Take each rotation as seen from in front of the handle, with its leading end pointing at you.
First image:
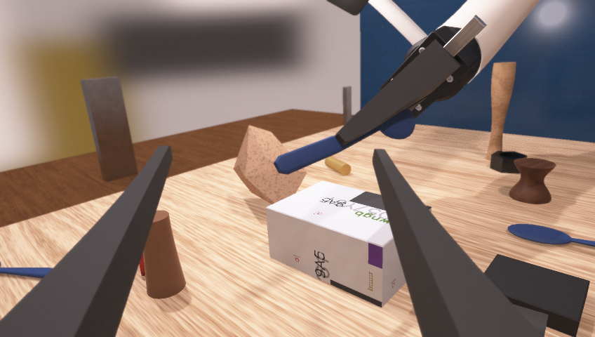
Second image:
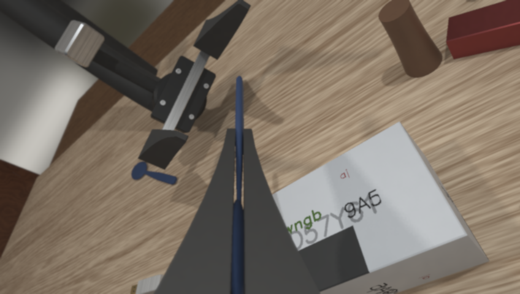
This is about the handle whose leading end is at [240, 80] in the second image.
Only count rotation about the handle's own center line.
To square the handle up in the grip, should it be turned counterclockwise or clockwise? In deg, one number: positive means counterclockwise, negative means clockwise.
7
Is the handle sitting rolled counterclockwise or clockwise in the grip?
clockwise
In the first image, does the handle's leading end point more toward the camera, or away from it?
toward
